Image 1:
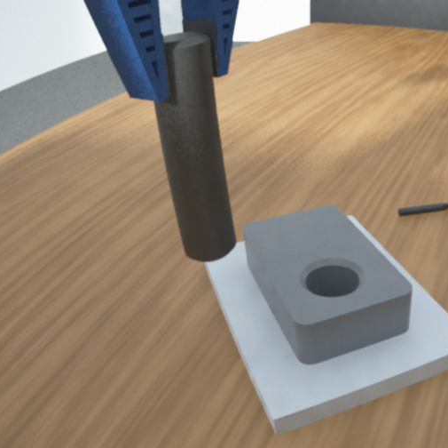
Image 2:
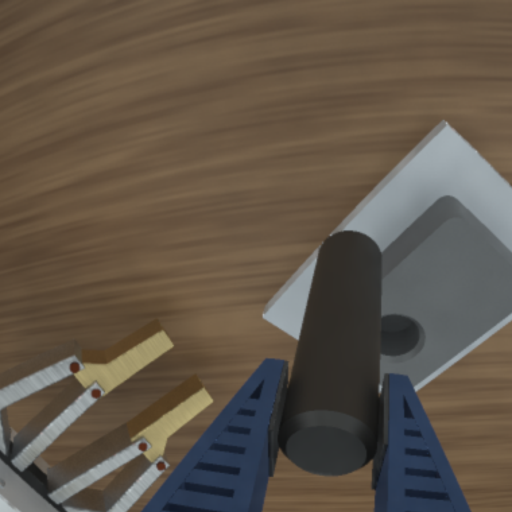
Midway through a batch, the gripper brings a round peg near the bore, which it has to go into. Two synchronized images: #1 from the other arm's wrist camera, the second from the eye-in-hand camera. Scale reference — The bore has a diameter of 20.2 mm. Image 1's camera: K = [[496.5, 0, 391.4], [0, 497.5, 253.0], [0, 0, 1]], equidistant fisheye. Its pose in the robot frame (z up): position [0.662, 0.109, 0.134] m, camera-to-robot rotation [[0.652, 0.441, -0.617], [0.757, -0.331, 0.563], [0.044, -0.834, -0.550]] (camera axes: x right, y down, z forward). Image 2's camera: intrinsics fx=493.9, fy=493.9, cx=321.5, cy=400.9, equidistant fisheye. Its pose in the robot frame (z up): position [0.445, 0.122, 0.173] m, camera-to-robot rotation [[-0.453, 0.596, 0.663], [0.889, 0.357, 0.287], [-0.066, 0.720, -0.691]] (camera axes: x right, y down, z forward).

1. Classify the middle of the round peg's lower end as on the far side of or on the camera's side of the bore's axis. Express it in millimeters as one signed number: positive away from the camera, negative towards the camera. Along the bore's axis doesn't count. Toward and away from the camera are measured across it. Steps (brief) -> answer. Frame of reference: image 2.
Image 2: tip at (350, 255), bore at (393, 339)
Image 1: tip at (211, 249), bore at (332, 276)
Let g be the gap along the axis, d the offset away from image 2's camera, and s the offset to the right in image 2
s ≈ -13.9 mm
In image 2 it looks -26.9 mm out along the axis: 0.63 g + 0.78 d + 0.05 s = -26.9
In image 1 it looks 10.9 mm out along the axis: 0.81 g - 0.24 d + 0.54 s = 10.9
Solving: g = 10.3 mm, d = -41.9 mm
So: -41.9

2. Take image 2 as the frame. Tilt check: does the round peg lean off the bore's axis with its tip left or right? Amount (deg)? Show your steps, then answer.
Tip at (350, 255)
50 mm back along its center line: (337, 361)
If it were straight, that would be at (345, 362)
The difference has a component of 8.2 px left
At about 4.33 px/mm, that's 8.2 / 4.33 = 1.9 mm
Its tail end leans asin(1.9 / 50) = 2° that way, so its tip points right
So: right, 2°

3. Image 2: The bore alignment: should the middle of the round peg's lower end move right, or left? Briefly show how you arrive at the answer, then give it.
Tip at (350, 255), bore at (393, 339)
Gap along the axis ≈ 10.4 mm
Pushed straight in, it lands at (350, 240)
Its miss has a component of 39.6 px left
Scale that way ≈ 2.85 px/mm
Offset = 39.6 / 2.85 = 13.9 mm
So: right

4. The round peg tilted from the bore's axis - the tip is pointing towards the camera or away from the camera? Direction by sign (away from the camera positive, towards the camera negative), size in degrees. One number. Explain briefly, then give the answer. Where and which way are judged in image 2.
Tip at (350, 255)
50 mm back along its center line: (337, 361)
If it were straight, that would be at (345, 362)
The difference has a component of 1.1 px towards the camera
At about 3.26 px/mm, that's 1.1 / 3.26 = 0.3 mm
Its tail end leans asin(0.3 / 50) = 0° that way
So: 0

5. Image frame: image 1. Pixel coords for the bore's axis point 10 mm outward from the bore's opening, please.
(331, 253)

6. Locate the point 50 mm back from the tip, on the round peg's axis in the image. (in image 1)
(187, 119)

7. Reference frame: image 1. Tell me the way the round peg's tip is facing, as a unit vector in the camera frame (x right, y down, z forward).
[-0.03, 0.82, 0.58]

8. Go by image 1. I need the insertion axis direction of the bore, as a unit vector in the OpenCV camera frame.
[-0.04, 0.83, 0.55]

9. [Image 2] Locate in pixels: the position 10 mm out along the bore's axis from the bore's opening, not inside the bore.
(394, 356)

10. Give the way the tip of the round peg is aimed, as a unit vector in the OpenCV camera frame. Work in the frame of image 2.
[0.10, -0.72, 0.69]

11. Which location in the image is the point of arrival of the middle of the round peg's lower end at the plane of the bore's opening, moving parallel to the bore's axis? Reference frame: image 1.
(215, 272)

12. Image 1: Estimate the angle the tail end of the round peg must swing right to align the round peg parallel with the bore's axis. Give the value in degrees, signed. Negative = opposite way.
1
